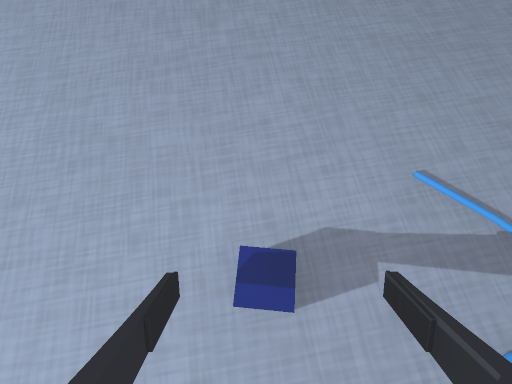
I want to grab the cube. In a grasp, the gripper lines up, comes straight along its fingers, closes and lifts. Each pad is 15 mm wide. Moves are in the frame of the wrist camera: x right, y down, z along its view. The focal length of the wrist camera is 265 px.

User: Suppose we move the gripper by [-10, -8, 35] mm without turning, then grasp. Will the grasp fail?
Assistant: No.
